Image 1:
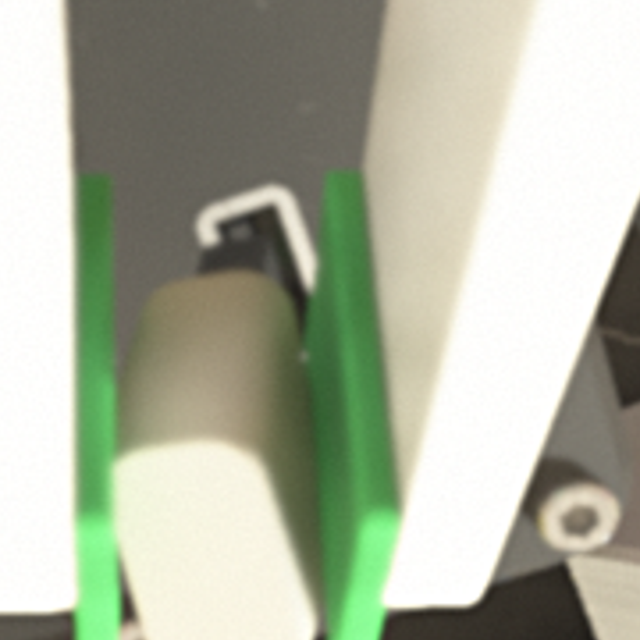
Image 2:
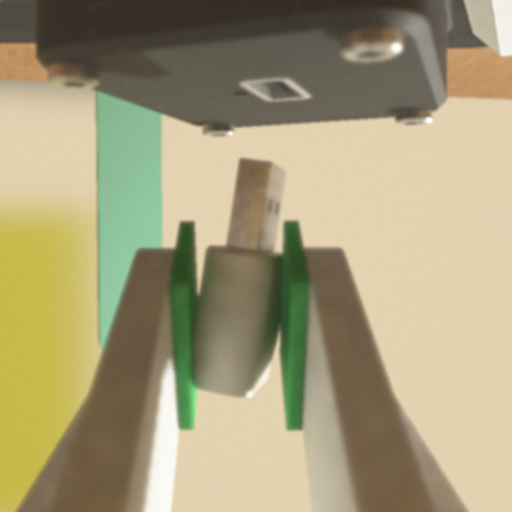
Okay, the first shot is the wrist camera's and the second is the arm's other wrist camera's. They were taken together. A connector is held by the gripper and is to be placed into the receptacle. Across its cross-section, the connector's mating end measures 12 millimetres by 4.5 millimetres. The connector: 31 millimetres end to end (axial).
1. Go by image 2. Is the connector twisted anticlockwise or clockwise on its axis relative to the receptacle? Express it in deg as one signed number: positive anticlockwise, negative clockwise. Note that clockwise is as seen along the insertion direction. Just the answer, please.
-6
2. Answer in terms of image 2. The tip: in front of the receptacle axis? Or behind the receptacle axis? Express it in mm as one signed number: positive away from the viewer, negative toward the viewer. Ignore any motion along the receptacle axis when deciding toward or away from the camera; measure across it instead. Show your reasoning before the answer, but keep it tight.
Image 2: tip at [264, 164], receptacle at [276, 90]
Image 1: tip at [255, 317], receptacle at [270, 284]
Let g be the gap along the axis, d the offset away from image 2's camera, and s the offset to the right in image 2
s ≈ -1.8 mm
In image 2 it looks 10.0 mm out along the axis: 0.98 g + 0.2 d = 10.0
In image 1 it looks 2.0 mm out along the axis: 0.43 g + 0.89 d + 0.13 s = 2.0
Solving: g = 10.8 mm, d = -2.7 mm
Answer: -2.7
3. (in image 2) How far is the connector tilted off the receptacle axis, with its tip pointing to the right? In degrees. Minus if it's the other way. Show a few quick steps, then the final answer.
Tip at [264, 164]
30 mm back along its center line: [231, 375]
If it were straight, that would be at [265, 378]
The difference has a component of 33.4 px to the left
At about 7.11 px/mm, that's 33.4 / 7.11 = 4.7 mm
Its tail end leans asin(4.7 / 30) = 9° that way, so its tip points to the right
Answer: +9
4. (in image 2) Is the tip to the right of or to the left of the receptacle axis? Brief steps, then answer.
Tip at [264, 164], receptacle at [276, 90]
Gap along the axis ≈ 10.8 mm
Pushed straight in, it lands at [264, 86]
Its miss has a component of 12.9 px to the left
Scale that way ≈ 7.14 px/mm
Offset = 12.9 / 7.14 = 1.8 mm
Answer: Left
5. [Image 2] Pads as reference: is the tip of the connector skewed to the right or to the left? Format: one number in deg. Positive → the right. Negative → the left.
+9
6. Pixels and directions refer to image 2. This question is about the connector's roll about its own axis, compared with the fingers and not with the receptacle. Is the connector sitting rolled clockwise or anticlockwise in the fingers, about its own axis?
Anticlockwise
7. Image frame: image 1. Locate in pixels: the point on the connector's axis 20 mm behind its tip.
[226, 469]
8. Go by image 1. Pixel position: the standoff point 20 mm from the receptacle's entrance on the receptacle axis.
[295, 416]
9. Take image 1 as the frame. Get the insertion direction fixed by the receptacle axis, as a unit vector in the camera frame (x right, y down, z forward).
[-0.01, -0.47, 0.88]
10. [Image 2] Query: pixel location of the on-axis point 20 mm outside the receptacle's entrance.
[277, 230]
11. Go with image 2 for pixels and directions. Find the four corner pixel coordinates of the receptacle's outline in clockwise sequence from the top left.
[246, 83], [281, 79], [304, 96], [272, 99]
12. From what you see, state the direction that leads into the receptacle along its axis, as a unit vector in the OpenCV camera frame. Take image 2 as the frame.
[-0.01, -1.00, -0.03]
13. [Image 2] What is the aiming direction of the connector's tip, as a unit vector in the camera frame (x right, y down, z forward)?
[0.15, -0.99, -0.04]
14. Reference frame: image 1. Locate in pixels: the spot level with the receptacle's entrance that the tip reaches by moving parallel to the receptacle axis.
[245, 252]
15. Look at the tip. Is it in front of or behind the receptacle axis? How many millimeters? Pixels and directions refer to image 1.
2.9 mm in front
